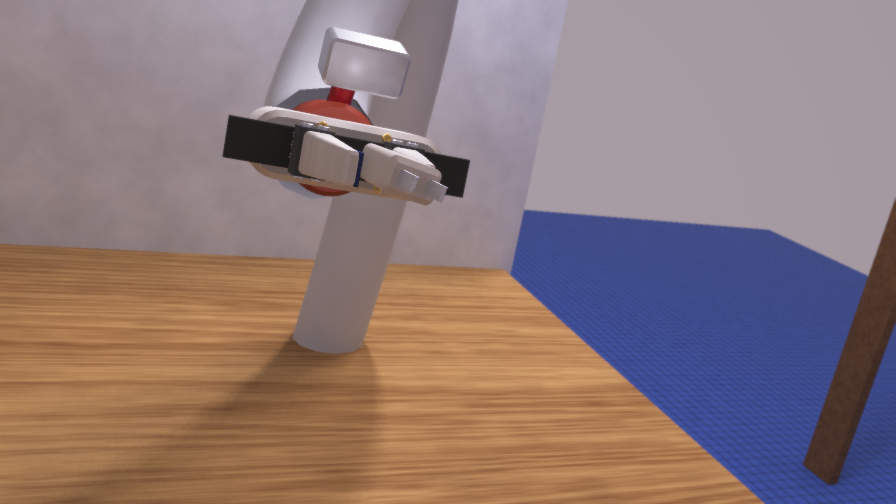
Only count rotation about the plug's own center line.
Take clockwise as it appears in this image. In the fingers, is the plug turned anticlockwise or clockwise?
clockwise

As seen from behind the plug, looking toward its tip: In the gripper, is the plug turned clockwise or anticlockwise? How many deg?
anticlockwise, 10°

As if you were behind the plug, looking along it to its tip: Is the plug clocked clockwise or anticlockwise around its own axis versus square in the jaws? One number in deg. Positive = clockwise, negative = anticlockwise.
-10

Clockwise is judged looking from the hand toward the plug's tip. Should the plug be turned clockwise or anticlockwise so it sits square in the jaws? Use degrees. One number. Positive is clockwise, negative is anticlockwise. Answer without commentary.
+10
